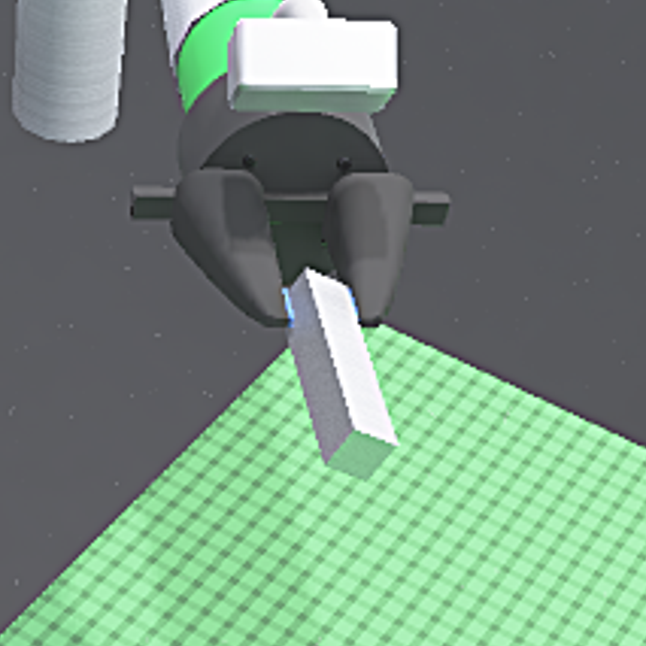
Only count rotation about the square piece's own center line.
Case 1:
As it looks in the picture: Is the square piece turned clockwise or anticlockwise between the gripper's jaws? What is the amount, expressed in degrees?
Clockwise, 25 deg
